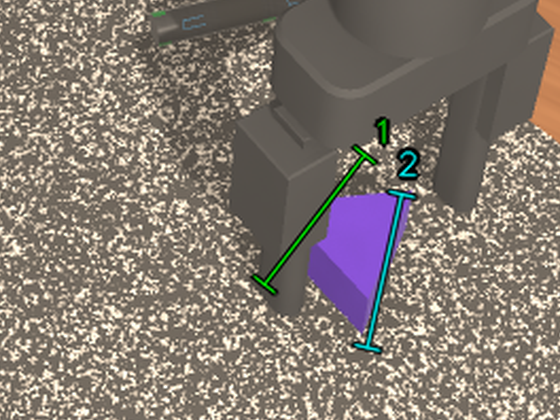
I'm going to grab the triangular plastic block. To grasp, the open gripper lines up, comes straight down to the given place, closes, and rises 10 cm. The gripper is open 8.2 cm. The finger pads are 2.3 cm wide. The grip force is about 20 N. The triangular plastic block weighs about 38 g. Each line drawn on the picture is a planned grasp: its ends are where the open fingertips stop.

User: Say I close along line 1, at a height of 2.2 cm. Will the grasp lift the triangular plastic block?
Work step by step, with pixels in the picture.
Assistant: Open fingertips: (264, 284) and (364, 155)
Way in: clear.
The fingers overlap it by 0.6 cm from their tips.
They meet a corner or a slope.
That's too steep for friction to hold.
Answer: No
